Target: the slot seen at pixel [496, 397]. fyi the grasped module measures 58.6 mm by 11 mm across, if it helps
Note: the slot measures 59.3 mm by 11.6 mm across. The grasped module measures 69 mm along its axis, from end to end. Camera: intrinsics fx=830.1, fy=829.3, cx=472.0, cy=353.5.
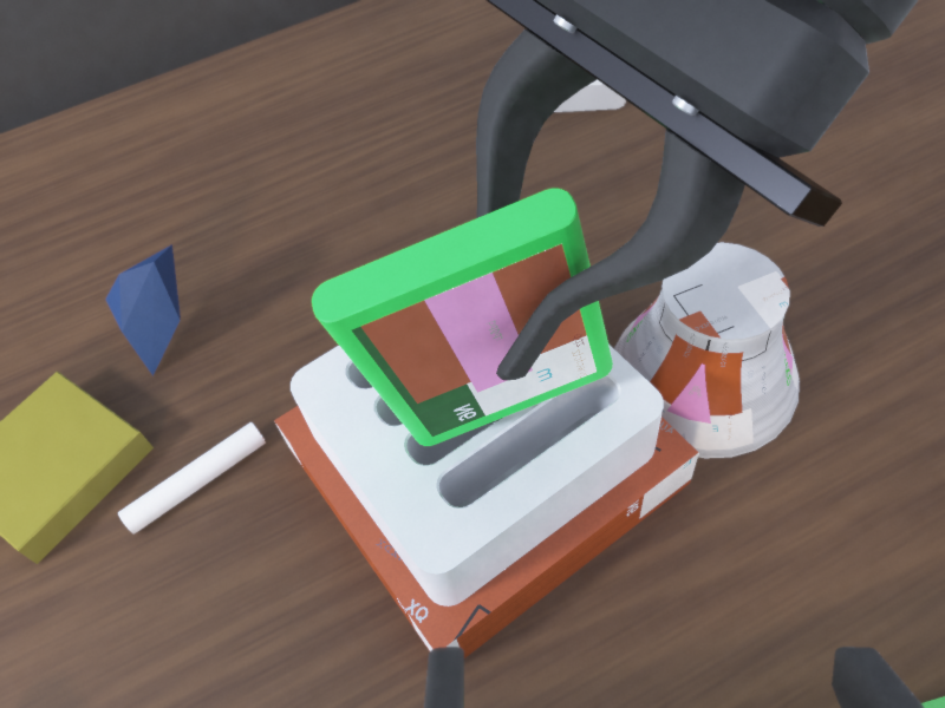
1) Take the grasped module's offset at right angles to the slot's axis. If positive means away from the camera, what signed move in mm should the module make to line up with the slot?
+4 mm
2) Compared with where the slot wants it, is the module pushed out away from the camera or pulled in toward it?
Pulled in
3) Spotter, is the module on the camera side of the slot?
Yes
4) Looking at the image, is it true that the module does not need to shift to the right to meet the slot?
Yes
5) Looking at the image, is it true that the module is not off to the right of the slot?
No
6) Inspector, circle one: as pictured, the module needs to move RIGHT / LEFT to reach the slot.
Left
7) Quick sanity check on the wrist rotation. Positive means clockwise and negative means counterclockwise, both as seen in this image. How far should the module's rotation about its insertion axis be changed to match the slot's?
-20°
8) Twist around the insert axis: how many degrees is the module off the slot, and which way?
20°, clockwise
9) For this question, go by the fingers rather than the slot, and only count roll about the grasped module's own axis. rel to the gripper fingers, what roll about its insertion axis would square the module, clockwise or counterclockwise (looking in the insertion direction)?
counterclockwise
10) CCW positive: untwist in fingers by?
+20°
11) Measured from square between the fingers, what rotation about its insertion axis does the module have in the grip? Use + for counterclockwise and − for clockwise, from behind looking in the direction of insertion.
-20°
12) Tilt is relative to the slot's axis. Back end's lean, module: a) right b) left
b
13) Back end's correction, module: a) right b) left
a
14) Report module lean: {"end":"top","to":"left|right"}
{"end":"top","to":"left"}
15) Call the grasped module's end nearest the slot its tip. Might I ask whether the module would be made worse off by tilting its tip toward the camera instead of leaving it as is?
No
